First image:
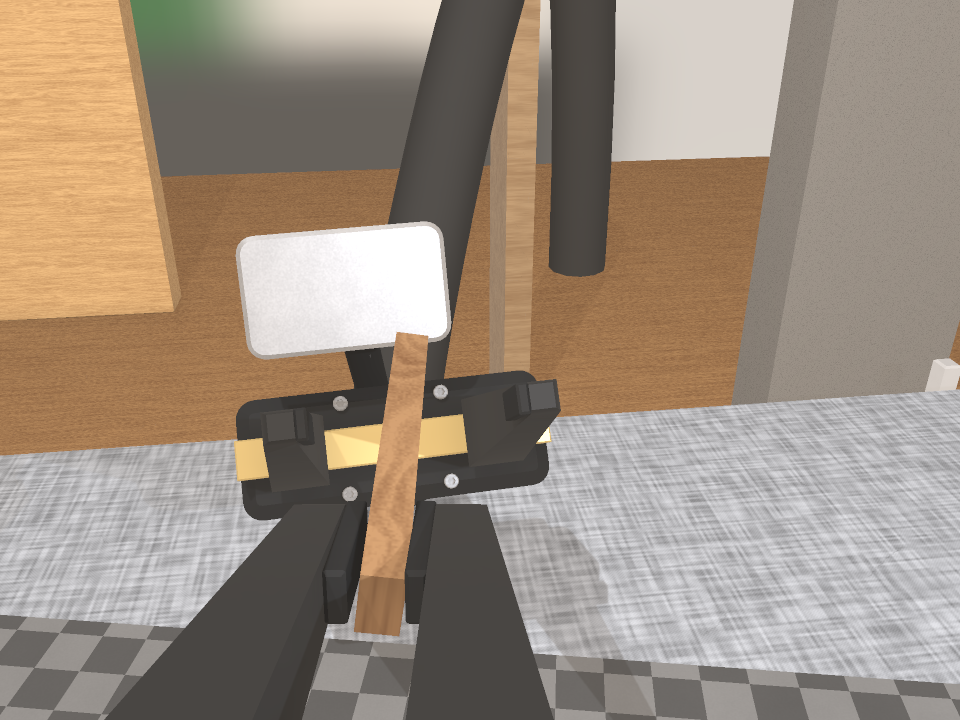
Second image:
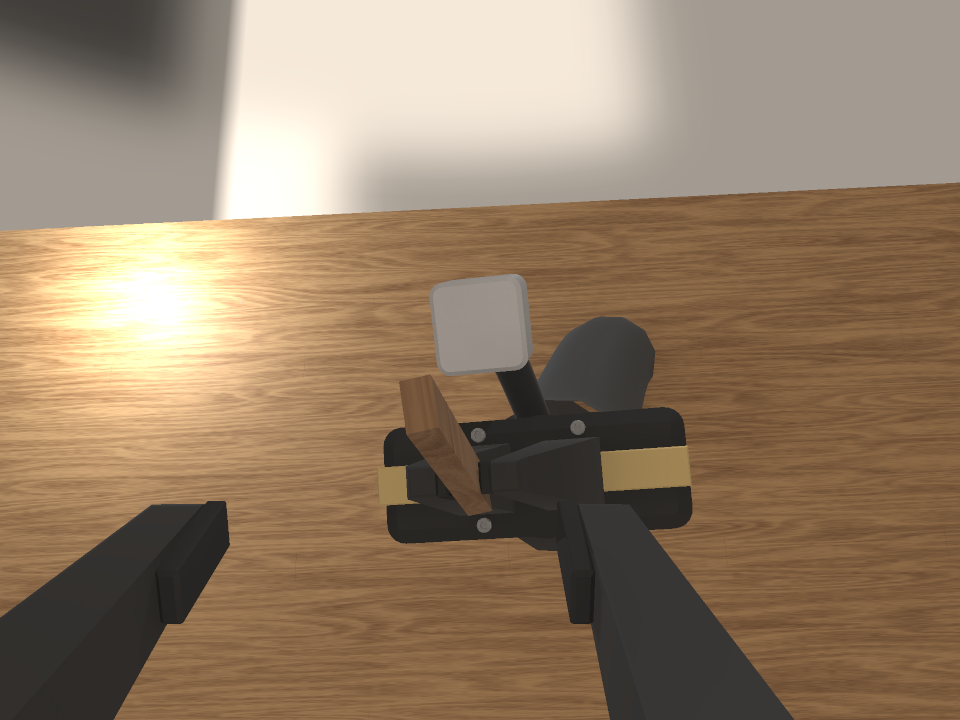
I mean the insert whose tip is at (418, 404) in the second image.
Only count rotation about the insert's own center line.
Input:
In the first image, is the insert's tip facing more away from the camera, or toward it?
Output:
away

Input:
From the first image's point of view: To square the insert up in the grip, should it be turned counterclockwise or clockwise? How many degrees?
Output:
counterclockwise, 9 degrees

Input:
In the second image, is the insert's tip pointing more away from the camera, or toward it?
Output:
toward

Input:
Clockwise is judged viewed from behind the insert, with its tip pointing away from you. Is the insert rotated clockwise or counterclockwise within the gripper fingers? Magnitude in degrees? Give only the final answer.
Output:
clockwise, 9 degrees

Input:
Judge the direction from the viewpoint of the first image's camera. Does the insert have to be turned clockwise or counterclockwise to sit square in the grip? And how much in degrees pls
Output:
counterclockwise, 9 degrees

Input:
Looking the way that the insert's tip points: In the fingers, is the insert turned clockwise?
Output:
yes
